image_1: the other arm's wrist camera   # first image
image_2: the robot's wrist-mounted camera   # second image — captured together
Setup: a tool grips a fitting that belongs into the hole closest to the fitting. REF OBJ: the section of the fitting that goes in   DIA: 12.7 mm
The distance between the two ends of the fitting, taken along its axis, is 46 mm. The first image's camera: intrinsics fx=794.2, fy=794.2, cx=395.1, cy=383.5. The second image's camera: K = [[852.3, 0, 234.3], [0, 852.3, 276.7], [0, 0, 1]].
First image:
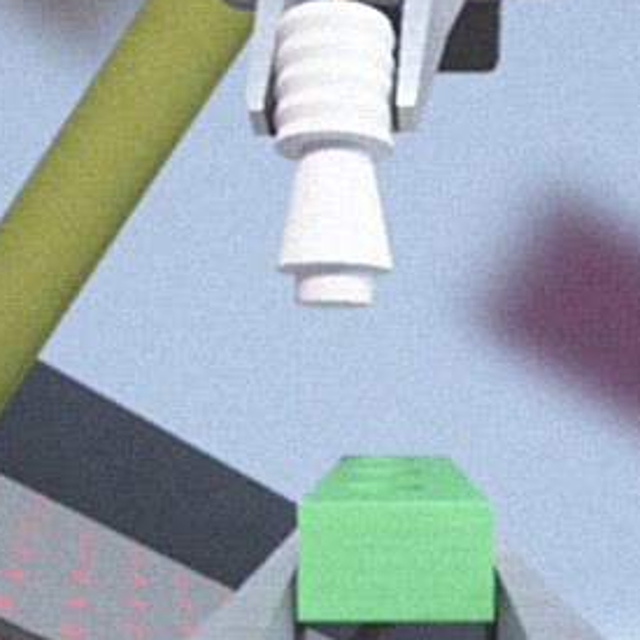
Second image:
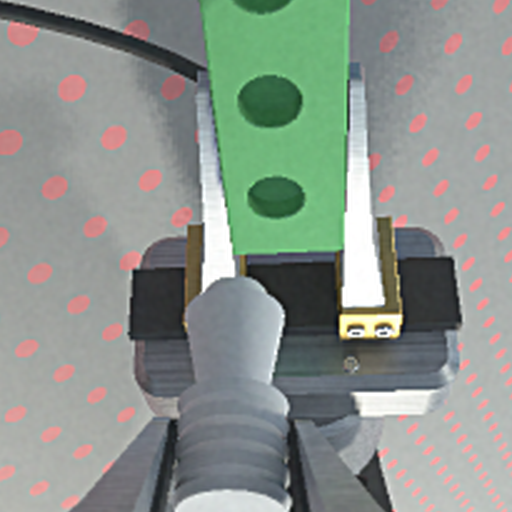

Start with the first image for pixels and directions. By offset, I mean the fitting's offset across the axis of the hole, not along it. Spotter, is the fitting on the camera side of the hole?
No
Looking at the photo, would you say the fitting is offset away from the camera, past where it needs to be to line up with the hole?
Yes
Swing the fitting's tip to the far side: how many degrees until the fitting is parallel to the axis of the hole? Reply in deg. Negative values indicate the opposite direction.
0
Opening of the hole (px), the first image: [383, 486]
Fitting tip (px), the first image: [333, 304]
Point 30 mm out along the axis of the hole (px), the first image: [383, 299]
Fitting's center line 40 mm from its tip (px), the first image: [334, 63]
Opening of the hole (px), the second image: [275, 198]
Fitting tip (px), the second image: [234, 295]
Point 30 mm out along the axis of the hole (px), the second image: [277, 305]
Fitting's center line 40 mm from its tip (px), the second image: [231, 481]
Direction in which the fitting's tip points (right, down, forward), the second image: [0.02, -0.77, 0.64]
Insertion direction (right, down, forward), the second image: [0.02, -0.77, 0.64]
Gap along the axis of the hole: 29.6 mm
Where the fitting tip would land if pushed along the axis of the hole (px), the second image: [237, 189]
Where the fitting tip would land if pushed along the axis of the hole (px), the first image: [333, 484]
